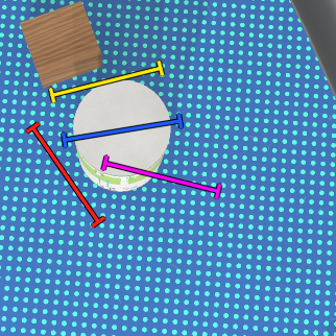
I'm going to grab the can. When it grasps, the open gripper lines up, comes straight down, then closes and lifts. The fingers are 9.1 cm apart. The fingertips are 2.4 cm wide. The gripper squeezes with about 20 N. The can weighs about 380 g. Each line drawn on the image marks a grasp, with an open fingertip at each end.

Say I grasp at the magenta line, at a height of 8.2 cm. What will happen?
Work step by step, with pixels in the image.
Open fingertips: (104, 162) and (218, 191)
Way in: a finger hits the can at (99, 170).
Answer: A finger hits the can on the way in.
